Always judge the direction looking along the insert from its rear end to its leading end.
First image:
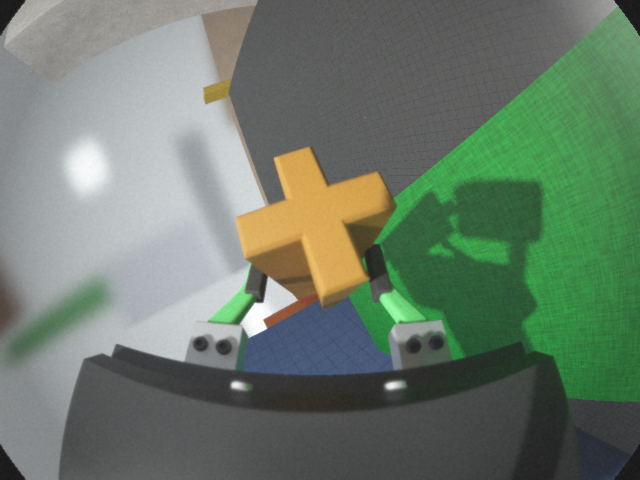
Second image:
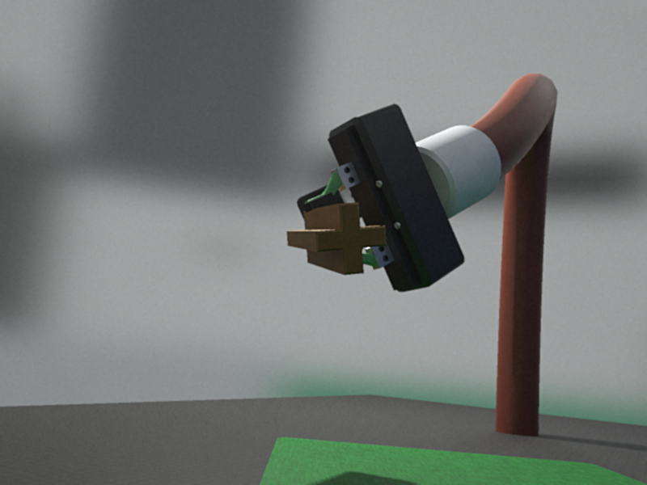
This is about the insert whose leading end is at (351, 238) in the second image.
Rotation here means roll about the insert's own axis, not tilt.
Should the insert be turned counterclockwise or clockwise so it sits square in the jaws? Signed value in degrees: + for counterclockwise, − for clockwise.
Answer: -19
